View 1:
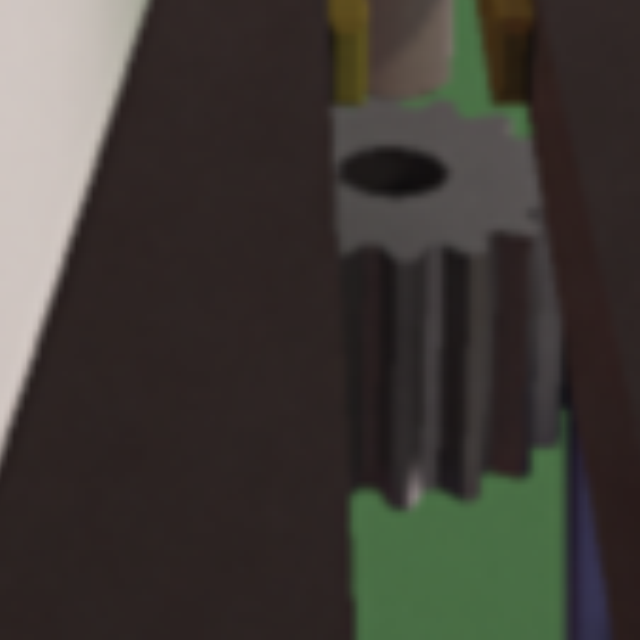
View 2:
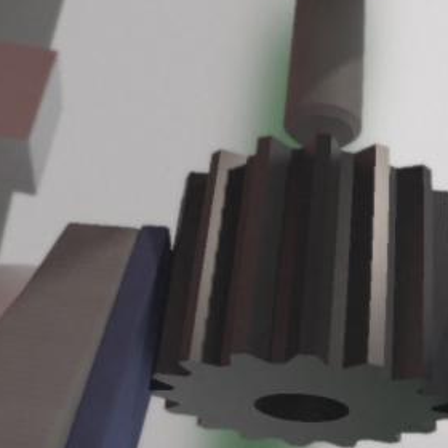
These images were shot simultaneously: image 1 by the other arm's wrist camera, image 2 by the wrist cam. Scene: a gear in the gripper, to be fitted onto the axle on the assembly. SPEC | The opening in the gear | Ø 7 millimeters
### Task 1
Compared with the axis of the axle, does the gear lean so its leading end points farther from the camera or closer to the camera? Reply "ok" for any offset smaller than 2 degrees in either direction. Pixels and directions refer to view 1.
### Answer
ok
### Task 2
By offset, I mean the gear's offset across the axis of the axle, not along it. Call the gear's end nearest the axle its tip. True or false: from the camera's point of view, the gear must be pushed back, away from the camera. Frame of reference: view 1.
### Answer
False
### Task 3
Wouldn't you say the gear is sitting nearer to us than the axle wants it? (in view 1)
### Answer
No
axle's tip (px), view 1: (395, 82)
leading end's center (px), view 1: (392, 171)
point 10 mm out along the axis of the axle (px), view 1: (392, 230)
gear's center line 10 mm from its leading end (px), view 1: (389, 315)
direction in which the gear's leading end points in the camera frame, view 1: [0.00, -0.96, -0.29]
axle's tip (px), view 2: (322, 133)
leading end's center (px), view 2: (317, 212)
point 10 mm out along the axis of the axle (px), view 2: (314, 239)
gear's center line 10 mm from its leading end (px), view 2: (308, 326)
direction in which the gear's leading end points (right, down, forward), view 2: [0.09, -0.78, 0.62]
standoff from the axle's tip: 6.8 mm
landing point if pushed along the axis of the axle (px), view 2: (322, 143)
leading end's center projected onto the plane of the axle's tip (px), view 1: (394, 71)
